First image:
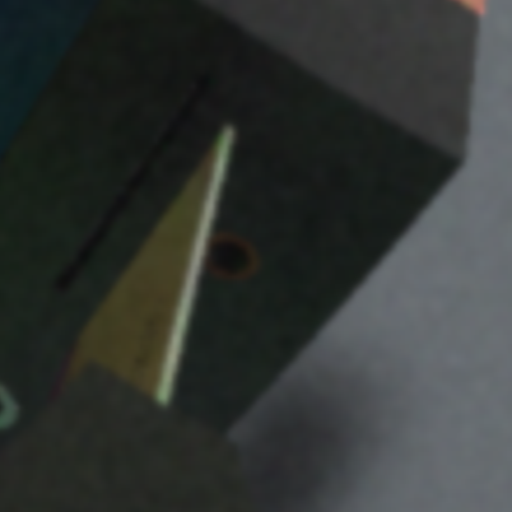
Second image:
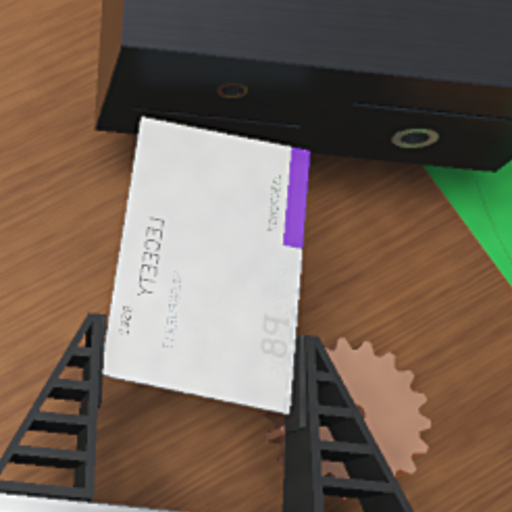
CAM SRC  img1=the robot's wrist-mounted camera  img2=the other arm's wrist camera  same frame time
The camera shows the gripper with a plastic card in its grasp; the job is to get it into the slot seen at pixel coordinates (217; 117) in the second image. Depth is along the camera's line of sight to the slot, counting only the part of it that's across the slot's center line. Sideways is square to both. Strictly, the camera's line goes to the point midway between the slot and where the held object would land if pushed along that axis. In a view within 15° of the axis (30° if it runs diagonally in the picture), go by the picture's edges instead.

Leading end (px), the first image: (142, 252)
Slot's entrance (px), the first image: (126, 193)
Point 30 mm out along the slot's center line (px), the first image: (61, 303)
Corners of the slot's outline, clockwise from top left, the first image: (200, 78), (208, 84), (64, 289), (56, 285)
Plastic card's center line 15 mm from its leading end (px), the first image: (124, 307)
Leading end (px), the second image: (225, 134)
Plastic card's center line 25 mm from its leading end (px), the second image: (216, 203)
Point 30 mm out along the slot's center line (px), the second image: (215, 202)
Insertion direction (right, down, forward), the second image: [0.09, -0.93, 0.34]
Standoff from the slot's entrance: 9 mm
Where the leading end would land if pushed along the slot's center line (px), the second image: (225, 108)
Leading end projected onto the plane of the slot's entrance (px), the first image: (159, 220)

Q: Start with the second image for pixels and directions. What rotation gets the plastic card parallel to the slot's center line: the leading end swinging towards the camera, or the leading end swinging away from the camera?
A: Towards

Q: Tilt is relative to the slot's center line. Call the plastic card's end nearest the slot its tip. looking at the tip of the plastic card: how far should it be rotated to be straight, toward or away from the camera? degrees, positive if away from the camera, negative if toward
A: -5.5°

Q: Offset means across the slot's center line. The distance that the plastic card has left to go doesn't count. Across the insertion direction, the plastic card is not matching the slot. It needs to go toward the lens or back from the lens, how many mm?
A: Back from the lens, 6 mm.

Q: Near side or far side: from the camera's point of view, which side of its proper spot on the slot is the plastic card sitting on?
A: Near side

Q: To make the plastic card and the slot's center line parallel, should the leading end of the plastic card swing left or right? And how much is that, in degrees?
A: 5.0° left

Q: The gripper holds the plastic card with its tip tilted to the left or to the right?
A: The tip is tilted to the right.

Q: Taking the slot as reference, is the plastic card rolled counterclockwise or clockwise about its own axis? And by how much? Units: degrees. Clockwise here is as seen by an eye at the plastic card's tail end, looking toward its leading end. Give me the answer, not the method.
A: 0.0°

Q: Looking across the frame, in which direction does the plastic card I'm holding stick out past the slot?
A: To the right.

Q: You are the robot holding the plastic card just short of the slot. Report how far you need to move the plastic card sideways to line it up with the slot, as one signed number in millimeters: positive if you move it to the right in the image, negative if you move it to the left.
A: -3 mm

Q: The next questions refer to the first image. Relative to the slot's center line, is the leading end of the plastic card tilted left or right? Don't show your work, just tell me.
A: Left

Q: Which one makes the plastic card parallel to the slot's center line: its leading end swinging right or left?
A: Right
